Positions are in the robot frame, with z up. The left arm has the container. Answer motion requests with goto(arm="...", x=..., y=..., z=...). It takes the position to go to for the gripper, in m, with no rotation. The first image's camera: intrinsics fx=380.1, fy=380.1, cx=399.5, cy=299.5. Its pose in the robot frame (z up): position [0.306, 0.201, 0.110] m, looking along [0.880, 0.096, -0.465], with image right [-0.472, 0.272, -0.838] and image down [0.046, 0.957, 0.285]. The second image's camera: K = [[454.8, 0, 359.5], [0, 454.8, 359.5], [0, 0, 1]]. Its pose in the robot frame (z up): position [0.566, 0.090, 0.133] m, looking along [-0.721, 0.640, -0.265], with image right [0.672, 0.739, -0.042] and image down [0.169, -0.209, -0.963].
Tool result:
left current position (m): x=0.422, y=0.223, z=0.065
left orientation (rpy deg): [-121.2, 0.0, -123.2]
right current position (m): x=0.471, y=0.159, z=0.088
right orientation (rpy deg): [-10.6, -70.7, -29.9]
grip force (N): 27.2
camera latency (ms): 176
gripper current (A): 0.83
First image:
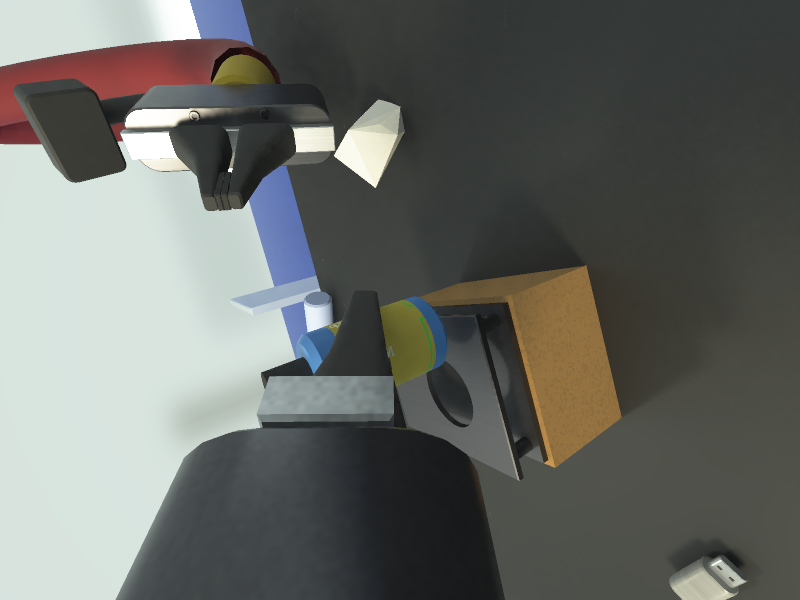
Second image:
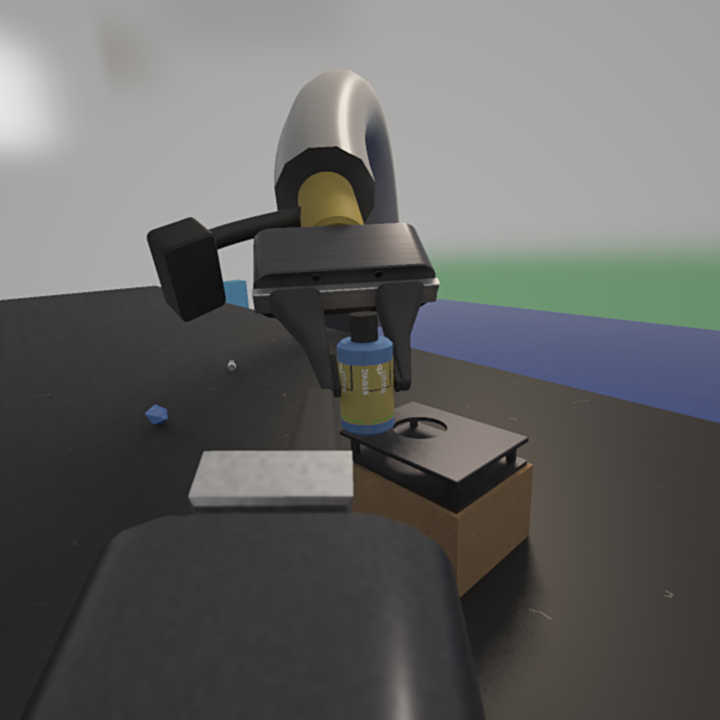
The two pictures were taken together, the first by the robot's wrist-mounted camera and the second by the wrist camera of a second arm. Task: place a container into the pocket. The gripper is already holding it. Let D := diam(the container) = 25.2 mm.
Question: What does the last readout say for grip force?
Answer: 27.2 N
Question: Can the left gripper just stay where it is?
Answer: goto(arm="left", x=0.422, y=0.223, z=0.065)
